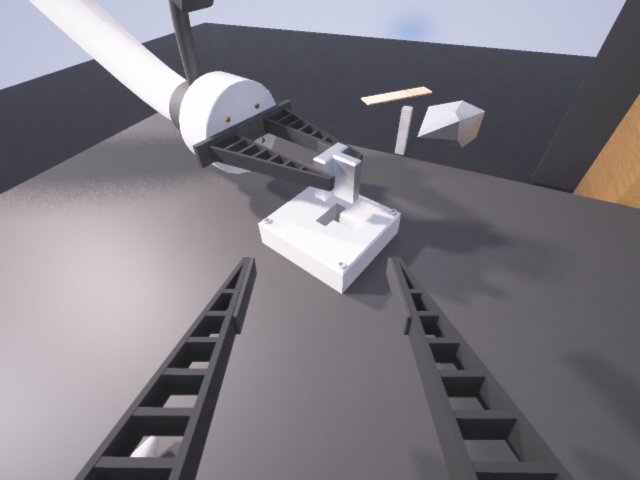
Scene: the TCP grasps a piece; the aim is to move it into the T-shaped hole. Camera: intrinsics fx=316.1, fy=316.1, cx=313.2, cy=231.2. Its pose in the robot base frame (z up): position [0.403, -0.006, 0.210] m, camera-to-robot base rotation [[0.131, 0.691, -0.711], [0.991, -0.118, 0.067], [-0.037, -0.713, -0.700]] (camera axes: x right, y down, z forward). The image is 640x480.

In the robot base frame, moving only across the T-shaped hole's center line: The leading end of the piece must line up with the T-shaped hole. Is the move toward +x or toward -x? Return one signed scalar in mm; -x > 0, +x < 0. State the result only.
0.0

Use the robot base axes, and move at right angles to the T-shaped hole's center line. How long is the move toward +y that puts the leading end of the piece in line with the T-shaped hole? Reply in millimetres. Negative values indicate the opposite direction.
0.0

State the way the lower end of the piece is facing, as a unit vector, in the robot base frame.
[0.00, 0.00, -1.00]

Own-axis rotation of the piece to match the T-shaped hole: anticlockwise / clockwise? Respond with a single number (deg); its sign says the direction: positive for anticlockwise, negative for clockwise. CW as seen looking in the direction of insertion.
0

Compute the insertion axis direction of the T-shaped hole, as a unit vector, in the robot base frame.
[0.00, 0.00, -1.00]

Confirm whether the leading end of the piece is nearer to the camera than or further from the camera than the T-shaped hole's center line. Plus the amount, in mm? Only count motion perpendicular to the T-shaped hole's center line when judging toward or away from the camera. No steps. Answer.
0.0 mm
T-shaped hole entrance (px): (339, 218)
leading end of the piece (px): (340, 195)
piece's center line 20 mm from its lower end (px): (341, 174)
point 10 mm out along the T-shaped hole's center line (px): (340, 210)
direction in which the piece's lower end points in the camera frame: [0.04, 0.71, 0.70]
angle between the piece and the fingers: 90 deg
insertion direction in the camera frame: [0.04, 0.71, 0.70]
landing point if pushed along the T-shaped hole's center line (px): (339, 218)
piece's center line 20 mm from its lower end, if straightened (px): (341, 174)
